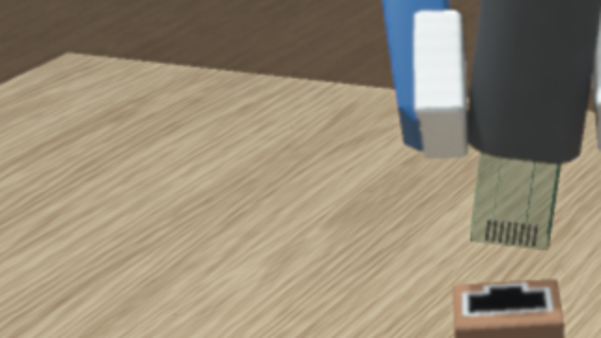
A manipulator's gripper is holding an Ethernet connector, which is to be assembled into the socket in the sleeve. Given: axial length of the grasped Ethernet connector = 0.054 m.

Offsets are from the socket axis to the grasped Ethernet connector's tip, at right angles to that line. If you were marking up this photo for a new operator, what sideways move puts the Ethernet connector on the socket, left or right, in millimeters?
Left, 0.9 mm
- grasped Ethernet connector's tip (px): [509, 238]
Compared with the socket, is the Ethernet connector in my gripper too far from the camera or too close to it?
It's too far from the camera.
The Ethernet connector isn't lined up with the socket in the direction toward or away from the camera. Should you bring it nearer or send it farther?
Nearer
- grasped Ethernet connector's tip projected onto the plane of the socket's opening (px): [512, 292]
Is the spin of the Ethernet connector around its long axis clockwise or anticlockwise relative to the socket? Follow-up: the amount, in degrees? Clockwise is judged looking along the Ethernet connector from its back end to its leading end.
2° clockwise
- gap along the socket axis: 9.0 mm
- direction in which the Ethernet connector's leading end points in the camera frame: [-0.18, 0.89, 0.42]
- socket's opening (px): [507, 301]
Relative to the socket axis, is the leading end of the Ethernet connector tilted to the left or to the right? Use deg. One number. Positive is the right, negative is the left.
-10
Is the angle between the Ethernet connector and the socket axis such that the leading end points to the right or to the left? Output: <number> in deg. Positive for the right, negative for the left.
-10
